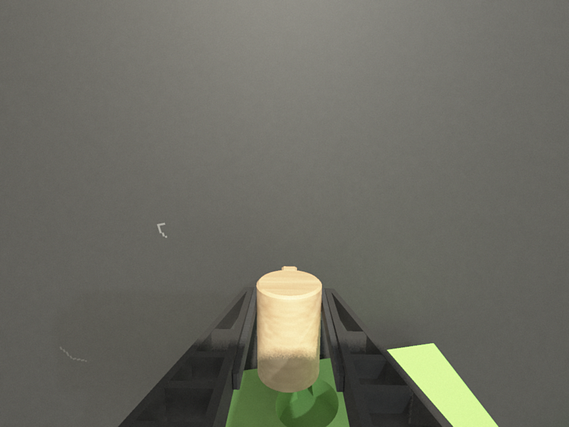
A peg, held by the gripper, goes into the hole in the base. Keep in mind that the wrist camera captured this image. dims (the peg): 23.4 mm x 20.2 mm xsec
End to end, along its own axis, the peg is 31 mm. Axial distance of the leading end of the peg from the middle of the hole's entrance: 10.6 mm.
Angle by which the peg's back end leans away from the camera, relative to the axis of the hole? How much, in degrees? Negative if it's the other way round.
4

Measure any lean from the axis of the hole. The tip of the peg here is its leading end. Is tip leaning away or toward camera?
toward

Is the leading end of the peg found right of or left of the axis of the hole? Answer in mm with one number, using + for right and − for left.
-4.7

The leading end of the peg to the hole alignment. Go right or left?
Right

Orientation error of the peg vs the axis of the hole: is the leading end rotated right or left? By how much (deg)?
Left, 7°

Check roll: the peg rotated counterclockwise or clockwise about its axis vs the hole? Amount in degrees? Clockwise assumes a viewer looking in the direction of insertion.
Clockwise, 4°

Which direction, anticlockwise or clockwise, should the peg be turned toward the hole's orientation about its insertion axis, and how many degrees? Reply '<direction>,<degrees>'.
anticlockwise,4

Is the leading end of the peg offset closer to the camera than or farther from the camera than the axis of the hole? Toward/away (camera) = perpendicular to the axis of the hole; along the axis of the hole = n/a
Farther

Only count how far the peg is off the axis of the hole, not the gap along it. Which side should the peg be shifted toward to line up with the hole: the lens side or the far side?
the lens side

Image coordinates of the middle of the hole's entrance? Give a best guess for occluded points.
(306, 402)

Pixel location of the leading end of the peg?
(288, 370)

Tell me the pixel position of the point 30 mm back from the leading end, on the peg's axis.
(289, 286)

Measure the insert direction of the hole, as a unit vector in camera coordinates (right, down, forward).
[0.12, 0.95, 0.28]

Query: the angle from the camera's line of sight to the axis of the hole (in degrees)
42°

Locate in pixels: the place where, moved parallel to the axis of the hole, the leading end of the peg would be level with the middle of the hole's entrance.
(291, 395)

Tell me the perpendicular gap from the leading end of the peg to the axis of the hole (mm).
5.8 mm
